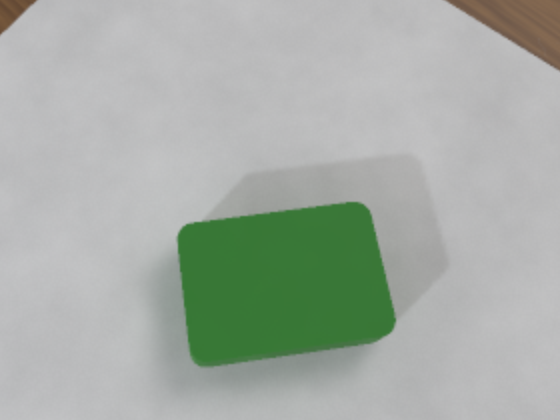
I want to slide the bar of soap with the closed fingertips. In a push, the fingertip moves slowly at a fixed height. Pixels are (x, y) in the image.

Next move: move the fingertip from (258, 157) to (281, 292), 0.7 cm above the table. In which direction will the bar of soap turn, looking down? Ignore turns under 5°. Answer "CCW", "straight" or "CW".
straight
